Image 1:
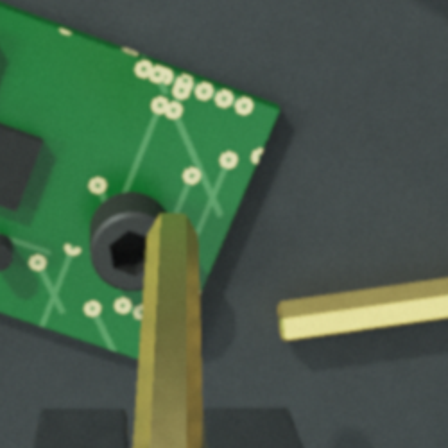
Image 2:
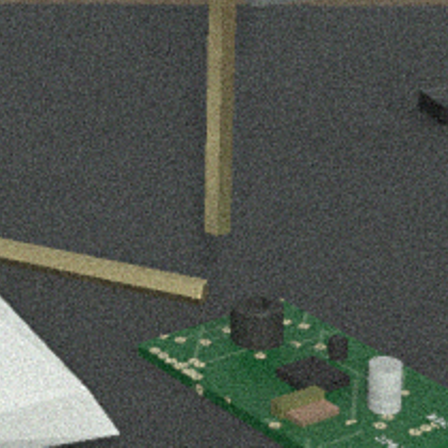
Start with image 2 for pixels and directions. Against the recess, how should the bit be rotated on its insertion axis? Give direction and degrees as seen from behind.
Clockwise 21°
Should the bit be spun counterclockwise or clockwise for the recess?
Clockwise
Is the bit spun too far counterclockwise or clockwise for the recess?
Counterclockwise
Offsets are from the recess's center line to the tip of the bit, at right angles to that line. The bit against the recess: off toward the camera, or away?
toward the camera
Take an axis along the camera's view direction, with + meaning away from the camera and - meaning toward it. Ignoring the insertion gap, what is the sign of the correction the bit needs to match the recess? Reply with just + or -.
+
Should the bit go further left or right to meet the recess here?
right
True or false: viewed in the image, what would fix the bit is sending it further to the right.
True
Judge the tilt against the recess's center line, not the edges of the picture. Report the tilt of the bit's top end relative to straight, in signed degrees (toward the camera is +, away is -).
+6°
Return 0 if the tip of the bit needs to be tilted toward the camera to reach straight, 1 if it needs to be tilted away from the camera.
0
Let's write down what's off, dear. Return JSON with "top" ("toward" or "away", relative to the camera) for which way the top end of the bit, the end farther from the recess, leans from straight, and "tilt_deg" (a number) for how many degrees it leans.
{"top": "toward", "tilt_deg": 6}
